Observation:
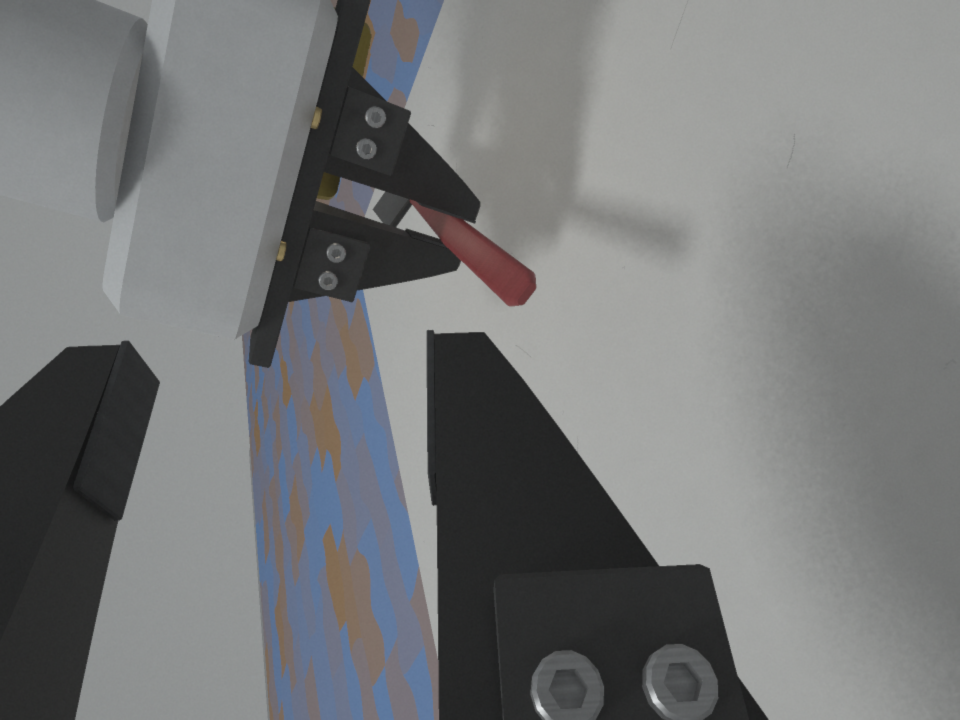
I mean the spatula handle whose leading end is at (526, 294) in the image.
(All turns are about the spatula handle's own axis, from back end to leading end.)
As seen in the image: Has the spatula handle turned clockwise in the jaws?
Yes
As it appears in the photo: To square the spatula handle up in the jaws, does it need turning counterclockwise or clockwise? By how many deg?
18 degrees counterclockwise
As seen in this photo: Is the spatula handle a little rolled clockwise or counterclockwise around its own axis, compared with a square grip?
Clockwise
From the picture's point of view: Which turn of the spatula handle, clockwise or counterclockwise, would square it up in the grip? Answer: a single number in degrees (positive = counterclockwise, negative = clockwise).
18
